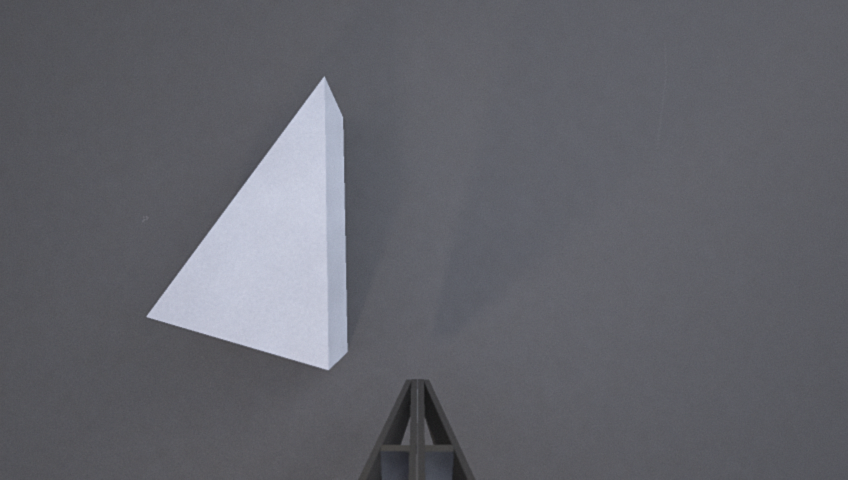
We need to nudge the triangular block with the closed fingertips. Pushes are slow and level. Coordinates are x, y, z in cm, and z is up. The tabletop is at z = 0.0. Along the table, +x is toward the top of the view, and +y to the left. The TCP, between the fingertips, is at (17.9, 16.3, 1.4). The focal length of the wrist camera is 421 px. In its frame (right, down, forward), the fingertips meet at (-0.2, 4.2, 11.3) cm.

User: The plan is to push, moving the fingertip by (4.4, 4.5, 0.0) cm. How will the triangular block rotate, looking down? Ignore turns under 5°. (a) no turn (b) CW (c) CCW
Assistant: b

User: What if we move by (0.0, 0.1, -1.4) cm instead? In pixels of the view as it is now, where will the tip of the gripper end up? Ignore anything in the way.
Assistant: (414, 383)

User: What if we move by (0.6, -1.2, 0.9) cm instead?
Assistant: (466, 380)

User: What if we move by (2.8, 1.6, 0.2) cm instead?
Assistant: (358, 289)

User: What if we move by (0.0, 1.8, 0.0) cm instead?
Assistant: (349, 395)

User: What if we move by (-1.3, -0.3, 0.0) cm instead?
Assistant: (428, 447)
